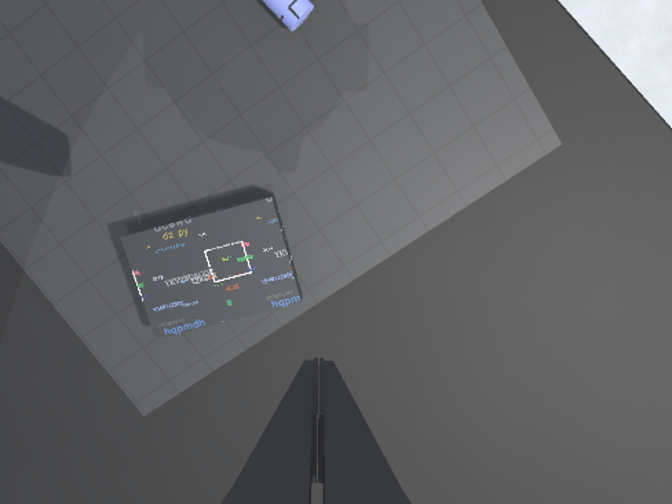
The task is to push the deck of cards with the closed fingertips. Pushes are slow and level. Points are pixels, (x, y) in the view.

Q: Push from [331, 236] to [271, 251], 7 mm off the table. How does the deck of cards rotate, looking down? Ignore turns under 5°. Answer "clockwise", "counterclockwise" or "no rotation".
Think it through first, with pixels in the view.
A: In the view, it goes mostly left.
The center of mass is at [214, 266].
The push's line passes through the center of mass.
Pushing left, through the center of mass, slides it with almost no turn.
Answer: no rotation
